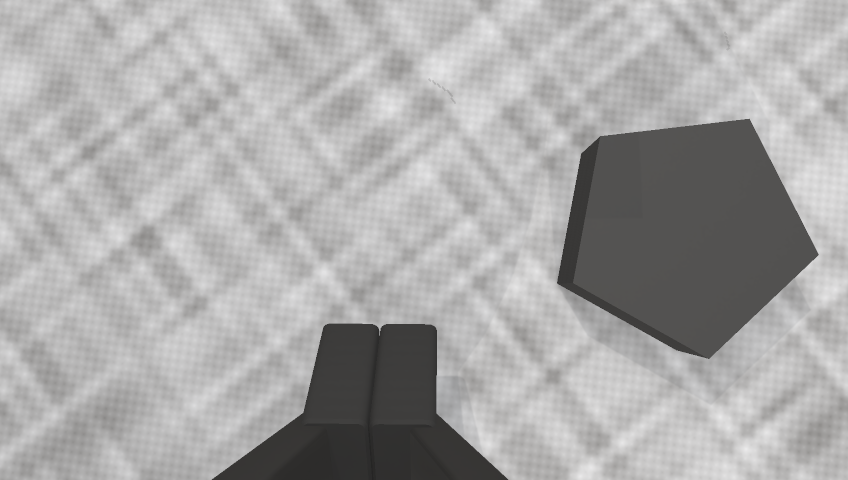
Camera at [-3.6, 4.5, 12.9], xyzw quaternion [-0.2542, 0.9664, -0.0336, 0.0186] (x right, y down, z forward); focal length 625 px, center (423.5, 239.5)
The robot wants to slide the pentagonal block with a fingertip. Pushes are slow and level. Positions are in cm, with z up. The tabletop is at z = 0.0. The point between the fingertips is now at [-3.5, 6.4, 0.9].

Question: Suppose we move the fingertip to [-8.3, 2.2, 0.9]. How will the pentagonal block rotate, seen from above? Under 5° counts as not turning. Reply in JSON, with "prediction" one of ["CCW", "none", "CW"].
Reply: {"prediction": "CCW"}

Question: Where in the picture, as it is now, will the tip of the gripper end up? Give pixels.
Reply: [711, 301]

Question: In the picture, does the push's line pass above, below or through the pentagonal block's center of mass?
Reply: Below it
